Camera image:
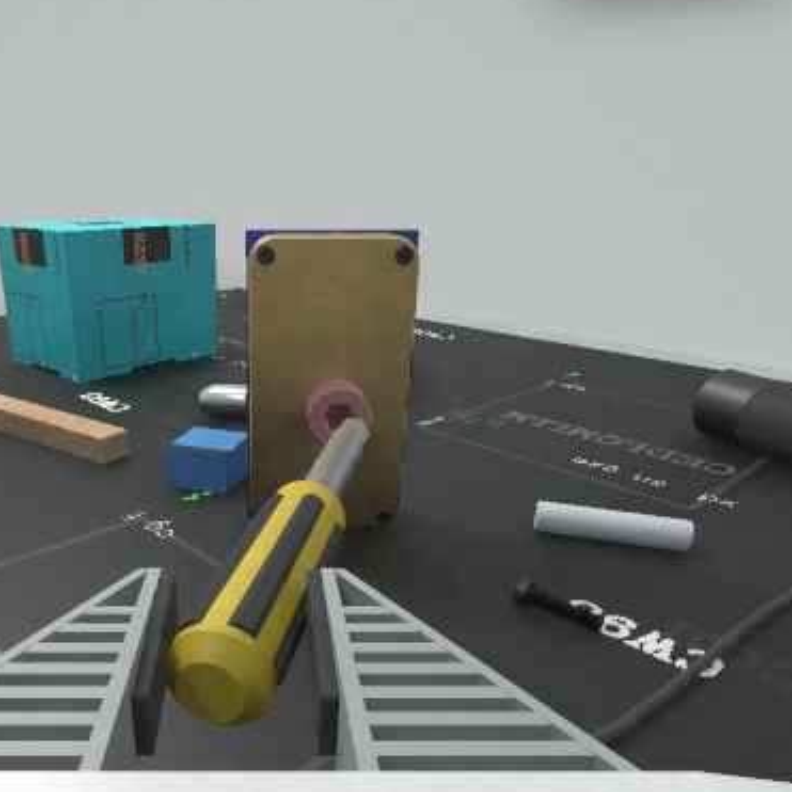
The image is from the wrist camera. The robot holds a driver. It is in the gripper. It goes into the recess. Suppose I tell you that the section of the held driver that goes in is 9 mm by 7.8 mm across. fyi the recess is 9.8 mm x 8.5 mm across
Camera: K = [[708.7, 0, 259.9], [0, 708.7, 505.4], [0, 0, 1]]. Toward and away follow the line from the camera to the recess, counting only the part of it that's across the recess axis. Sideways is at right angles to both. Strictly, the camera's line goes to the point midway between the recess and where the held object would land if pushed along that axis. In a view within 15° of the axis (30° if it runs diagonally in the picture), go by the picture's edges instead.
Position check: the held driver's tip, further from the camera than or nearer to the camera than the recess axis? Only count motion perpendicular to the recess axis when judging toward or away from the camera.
Nearer

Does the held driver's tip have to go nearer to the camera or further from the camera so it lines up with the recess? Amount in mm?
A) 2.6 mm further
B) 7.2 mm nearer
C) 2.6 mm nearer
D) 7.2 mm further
D

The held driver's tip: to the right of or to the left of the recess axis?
Right

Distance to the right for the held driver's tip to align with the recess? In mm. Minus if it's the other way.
-2.7

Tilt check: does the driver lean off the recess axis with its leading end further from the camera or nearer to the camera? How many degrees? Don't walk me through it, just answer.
Further, 6 deg

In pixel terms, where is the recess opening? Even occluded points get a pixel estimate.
[339, 419]

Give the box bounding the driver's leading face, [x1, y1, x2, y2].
[340, 419, 366, 443]

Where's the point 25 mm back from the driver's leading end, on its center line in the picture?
[336, 462]

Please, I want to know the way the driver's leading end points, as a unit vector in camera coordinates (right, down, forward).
[0.28, -0.40, 0.87]

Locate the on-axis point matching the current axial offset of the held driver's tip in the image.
[352, 457]

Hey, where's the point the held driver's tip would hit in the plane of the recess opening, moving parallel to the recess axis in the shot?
[340, 396]

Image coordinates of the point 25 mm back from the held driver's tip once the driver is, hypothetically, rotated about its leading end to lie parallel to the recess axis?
[365, 464]

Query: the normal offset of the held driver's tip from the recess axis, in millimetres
7.6 mm
